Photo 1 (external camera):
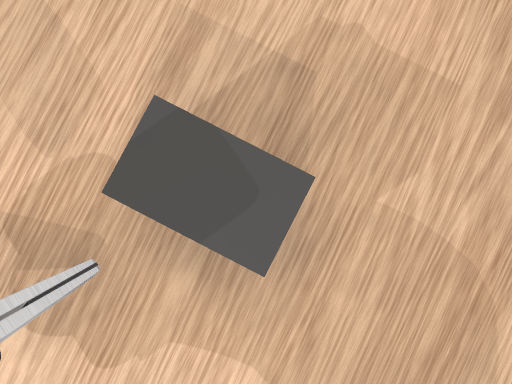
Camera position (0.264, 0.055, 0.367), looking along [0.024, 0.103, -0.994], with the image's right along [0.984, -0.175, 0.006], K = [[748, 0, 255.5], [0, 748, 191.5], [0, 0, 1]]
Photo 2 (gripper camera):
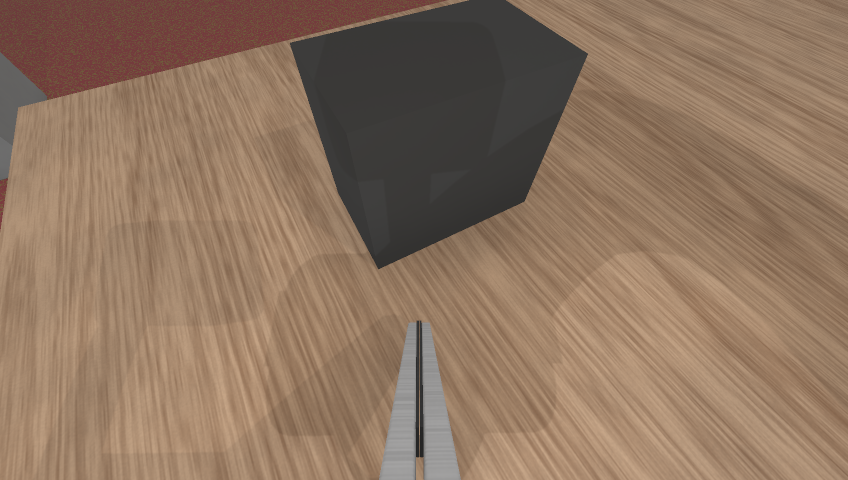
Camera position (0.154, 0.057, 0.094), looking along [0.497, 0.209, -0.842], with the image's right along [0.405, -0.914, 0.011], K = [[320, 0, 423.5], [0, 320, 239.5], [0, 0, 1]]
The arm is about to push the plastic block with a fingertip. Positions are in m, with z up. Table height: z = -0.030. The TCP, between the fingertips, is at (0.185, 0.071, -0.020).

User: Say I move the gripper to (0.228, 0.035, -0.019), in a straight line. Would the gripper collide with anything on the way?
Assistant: No

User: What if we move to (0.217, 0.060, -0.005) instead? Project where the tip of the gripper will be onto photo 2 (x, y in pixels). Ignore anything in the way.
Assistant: (484, 250)
